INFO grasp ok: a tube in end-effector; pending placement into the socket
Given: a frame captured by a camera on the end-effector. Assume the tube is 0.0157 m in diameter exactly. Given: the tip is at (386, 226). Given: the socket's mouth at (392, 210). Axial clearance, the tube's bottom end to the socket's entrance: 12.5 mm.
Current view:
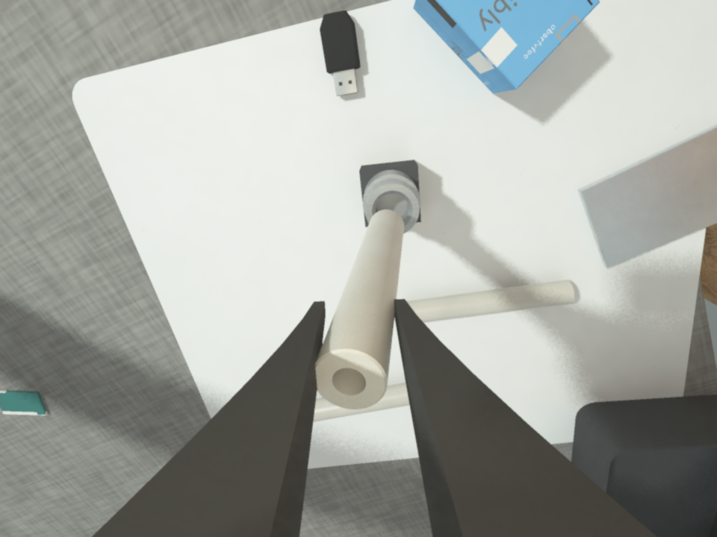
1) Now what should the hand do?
Tilt the tube's rear end 4.9 degrees right and 2.1 degrees up in the image, pivoting on its tip. Move the tube 3 mm right and 4 mm up in the image. Then push it straight in.
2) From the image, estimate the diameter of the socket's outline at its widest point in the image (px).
34 px
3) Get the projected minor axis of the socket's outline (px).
32 px
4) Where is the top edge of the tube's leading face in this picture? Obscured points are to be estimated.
(387, 209)
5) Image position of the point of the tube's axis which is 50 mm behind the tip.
(375, 272)
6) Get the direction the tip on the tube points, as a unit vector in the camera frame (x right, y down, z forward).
[0.14, -0.41, 0.90]
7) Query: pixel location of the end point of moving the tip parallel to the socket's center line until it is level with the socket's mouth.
(386, 219)
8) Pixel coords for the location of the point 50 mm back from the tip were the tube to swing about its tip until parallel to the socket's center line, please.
(388, 267)
